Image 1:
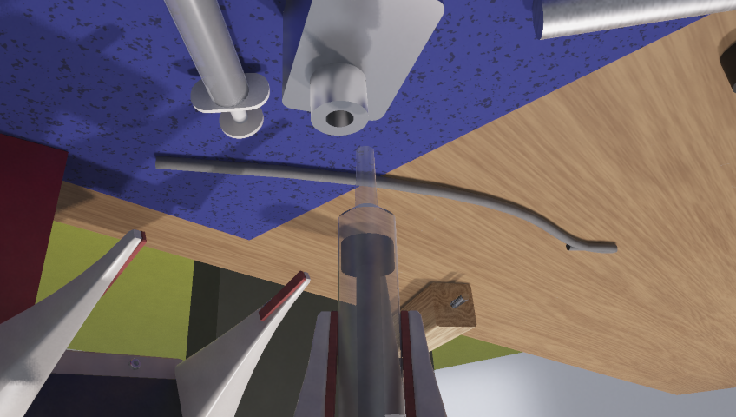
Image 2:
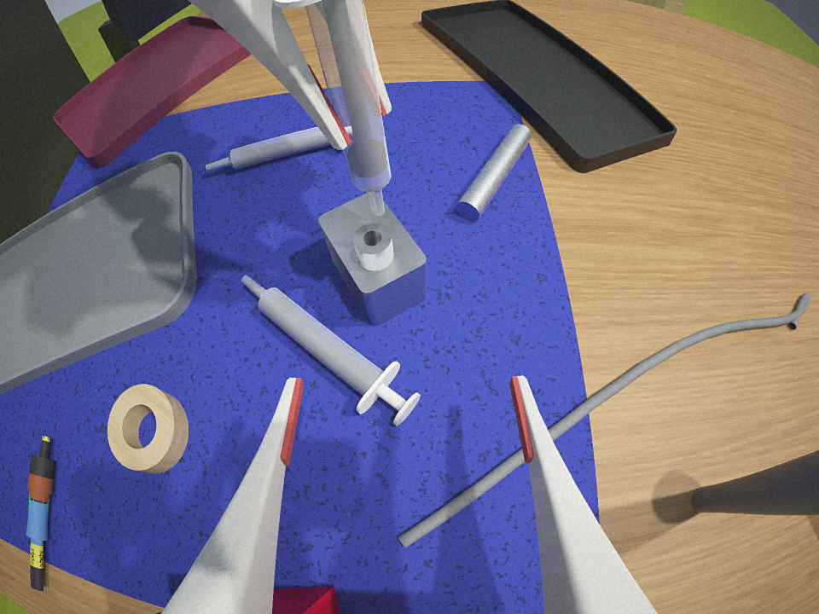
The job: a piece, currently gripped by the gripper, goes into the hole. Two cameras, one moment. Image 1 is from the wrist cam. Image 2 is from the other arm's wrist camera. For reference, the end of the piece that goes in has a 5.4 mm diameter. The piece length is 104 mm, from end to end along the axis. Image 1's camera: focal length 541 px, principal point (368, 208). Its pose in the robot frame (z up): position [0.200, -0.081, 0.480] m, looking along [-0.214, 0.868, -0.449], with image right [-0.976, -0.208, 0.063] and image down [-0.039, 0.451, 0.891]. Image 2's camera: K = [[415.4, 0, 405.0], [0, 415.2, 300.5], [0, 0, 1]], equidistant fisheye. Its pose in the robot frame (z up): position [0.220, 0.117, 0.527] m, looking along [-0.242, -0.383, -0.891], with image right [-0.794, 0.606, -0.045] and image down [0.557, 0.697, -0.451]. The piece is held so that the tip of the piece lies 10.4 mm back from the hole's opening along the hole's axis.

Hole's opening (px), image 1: (339, 118)
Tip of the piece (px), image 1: (365, 150)
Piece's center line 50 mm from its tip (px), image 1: (370, 354)
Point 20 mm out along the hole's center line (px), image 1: (343, 186)
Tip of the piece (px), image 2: (378, 211)
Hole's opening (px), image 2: (372, 238)
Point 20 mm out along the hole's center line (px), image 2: (365, 205)
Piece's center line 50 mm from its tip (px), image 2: (355, 105)
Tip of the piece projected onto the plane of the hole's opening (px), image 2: (381, 228)
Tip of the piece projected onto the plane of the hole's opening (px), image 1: (362, 116)

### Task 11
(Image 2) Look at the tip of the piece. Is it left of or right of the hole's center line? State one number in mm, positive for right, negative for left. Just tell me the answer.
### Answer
4

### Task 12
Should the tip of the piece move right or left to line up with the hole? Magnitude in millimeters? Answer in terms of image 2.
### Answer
Left, 4 mm

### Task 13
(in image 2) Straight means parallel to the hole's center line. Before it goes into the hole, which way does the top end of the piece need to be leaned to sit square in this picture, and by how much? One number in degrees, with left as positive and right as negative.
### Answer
-2°

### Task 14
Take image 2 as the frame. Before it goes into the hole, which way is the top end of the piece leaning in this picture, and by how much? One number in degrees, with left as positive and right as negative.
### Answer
2°

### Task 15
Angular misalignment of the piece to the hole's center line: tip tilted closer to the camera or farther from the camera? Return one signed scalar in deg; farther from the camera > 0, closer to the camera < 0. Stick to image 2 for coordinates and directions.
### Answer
1

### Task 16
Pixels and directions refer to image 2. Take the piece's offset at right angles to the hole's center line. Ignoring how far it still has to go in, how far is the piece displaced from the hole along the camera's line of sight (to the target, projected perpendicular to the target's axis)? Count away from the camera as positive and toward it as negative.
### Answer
+4 mm

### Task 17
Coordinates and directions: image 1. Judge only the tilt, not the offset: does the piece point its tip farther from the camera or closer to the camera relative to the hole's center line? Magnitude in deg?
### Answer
Farther, 1 degree
